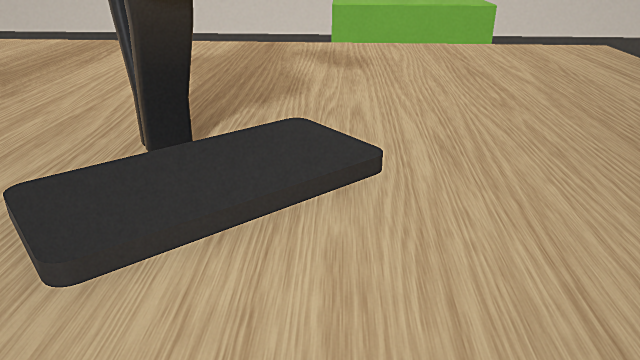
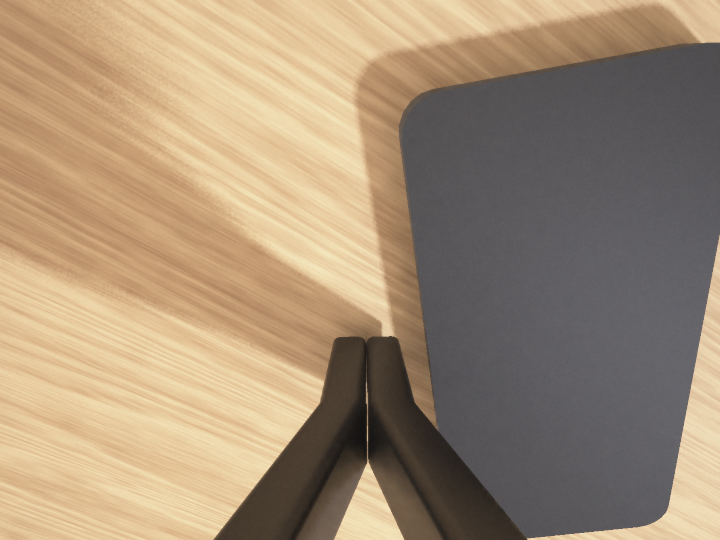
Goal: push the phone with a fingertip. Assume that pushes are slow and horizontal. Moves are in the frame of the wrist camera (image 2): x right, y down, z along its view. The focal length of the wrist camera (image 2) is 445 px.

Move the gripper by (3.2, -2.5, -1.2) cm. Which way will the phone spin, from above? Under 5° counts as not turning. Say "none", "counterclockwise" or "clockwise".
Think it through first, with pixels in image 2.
The push goes from (366, 369) to (482, 288).
In image 2, it goes mostly right.
The center of mass is at (556, 352).
The push's line passes above the center of mass.
Pushing right, above the center of mass, turns it clockwise.
Answer: clockwise

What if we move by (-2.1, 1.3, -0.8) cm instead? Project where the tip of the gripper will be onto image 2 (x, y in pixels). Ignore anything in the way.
(291, 420)

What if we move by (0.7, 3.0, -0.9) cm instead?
(392, 482)
